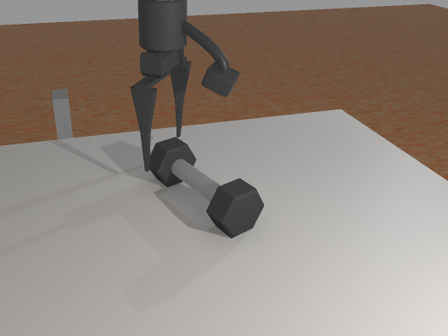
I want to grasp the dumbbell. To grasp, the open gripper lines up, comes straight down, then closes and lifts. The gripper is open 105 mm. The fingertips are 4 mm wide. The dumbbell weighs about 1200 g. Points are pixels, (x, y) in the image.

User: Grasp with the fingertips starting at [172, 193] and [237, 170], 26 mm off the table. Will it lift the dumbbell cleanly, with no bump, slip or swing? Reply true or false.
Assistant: true
